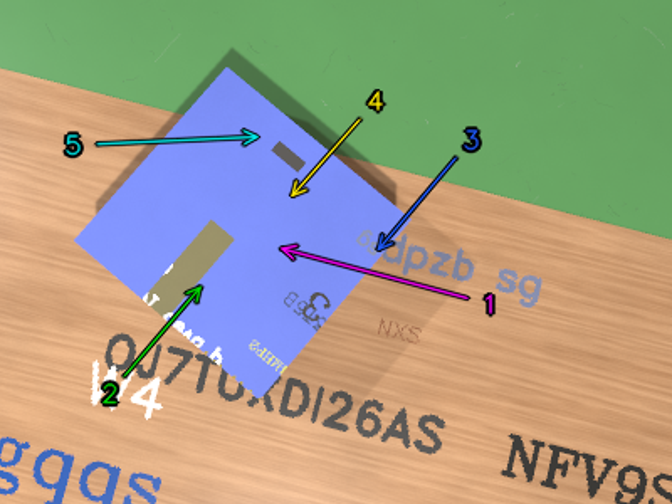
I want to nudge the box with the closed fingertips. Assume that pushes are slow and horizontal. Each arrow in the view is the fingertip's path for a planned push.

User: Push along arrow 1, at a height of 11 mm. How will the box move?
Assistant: It slides along with almost no turn.
